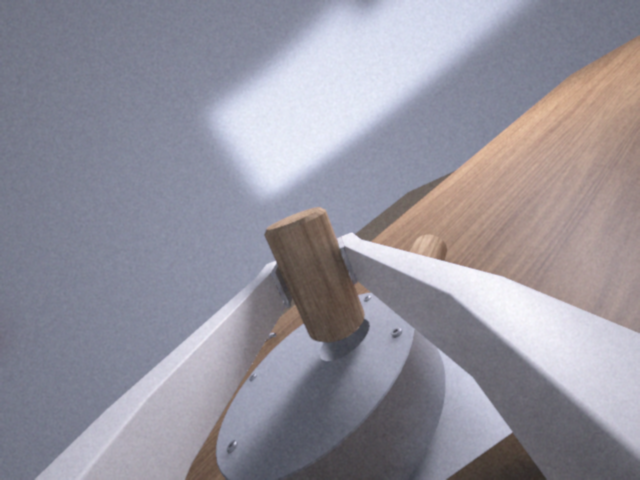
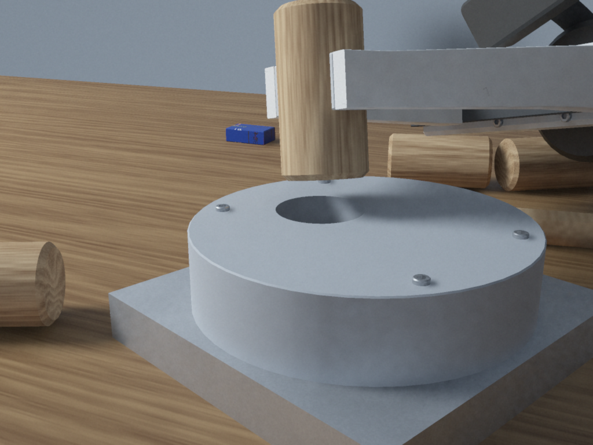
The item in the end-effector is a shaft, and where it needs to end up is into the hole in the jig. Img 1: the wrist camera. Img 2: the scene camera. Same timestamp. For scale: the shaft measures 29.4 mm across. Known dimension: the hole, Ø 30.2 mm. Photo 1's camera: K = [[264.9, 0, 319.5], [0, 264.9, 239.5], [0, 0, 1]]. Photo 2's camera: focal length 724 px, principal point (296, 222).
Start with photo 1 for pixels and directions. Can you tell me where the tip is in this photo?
(337, 324)

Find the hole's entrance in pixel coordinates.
(344, 338)

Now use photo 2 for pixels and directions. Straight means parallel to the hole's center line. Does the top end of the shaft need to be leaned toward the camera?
Yes

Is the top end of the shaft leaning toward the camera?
No

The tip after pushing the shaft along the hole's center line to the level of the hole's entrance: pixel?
(325, 205)

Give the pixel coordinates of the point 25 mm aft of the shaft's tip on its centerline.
(322, 104)

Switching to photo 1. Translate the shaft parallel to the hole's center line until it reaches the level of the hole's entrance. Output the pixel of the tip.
(347, 339)

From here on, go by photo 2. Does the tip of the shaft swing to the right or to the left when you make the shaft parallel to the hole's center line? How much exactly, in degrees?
3° left

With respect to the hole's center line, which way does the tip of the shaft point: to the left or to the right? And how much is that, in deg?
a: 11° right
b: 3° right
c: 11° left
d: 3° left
b

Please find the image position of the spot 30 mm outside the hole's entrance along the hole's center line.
(321, 120)

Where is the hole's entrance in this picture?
(320, 209)

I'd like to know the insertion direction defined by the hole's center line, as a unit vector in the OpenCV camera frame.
[0.00, 0.94, 0.33]

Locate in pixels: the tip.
(325, 178)

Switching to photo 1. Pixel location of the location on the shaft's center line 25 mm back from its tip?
(319, 280)

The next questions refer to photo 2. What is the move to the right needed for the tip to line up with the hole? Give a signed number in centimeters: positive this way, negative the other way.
-0.2

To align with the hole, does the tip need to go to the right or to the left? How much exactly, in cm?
0.2 cm left

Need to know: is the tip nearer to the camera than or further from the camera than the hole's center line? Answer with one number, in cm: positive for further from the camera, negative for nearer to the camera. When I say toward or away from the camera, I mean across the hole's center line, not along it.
+0.4

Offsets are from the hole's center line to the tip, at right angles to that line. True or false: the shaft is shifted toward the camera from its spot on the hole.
False

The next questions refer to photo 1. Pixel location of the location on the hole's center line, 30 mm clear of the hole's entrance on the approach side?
(311, 290)

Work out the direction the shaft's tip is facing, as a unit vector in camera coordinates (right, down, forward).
[0.36, 0.91, 0.23]

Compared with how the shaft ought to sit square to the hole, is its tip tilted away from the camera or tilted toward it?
Away from the camera

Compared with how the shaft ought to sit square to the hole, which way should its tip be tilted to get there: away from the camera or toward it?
Toward it
